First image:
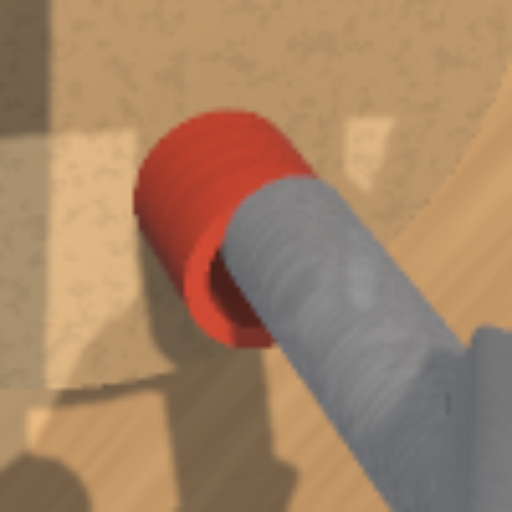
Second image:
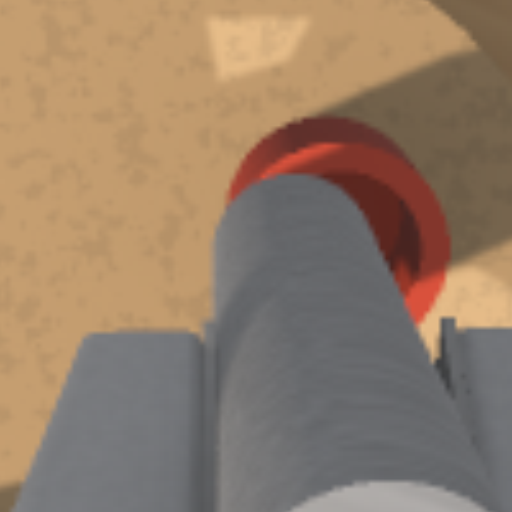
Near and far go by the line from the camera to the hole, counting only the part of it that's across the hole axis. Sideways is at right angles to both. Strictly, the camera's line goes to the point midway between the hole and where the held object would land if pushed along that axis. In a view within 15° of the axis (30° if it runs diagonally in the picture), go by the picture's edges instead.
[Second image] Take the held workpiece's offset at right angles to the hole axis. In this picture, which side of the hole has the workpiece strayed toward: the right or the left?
It has strayed toward the left.
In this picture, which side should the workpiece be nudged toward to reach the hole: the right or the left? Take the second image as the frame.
It should be nudged toward the right.
